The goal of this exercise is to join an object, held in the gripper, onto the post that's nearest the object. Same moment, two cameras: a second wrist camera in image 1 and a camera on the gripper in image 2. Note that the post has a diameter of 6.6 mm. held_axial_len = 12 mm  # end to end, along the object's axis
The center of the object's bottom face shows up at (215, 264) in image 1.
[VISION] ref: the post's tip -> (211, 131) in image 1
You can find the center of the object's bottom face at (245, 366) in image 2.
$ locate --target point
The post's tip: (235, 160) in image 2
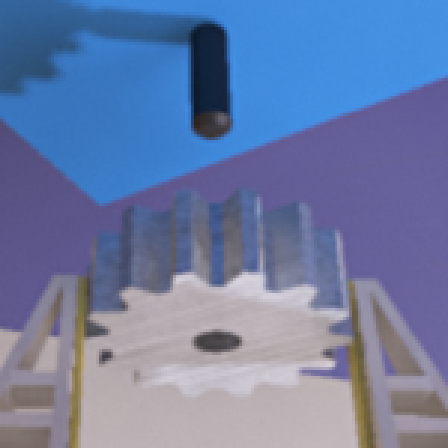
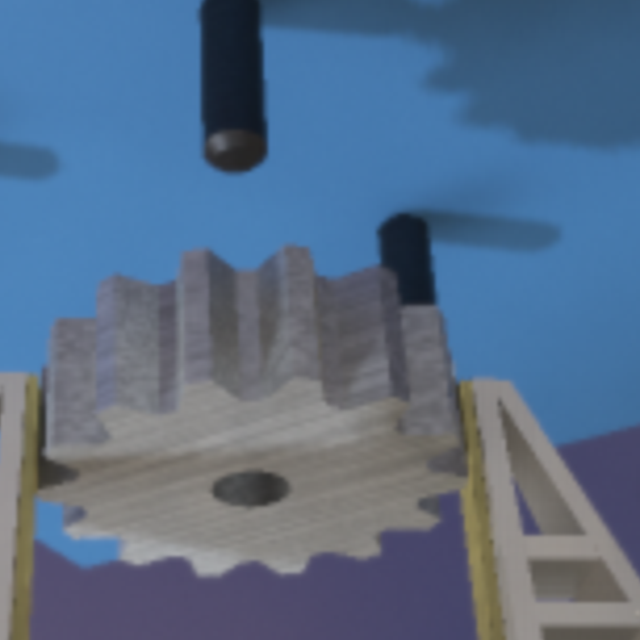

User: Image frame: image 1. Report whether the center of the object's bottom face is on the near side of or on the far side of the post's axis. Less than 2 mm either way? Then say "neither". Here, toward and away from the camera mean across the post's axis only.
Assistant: neither

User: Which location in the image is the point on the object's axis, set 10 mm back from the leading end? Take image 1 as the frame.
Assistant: (216, 326)

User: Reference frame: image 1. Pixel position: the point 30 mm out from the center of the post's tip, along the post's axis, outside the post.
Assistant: (217, 295)

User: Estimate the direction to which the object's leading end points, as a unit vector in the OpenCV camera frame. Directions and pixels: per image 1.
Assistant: [0.02, -0.85, 0.53]

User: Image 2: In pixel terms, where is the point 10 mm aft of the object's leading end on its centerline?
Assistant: (249, 463)

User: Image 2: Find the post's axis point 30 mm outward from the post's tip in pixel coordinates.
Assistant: (245, 422)

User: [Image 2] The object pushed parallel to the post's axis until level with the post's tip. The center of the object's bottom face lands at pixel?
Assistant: (237, 157)

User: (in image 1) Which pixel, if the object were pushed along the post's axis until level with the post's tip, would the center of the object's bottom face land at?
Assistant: (210, 134)
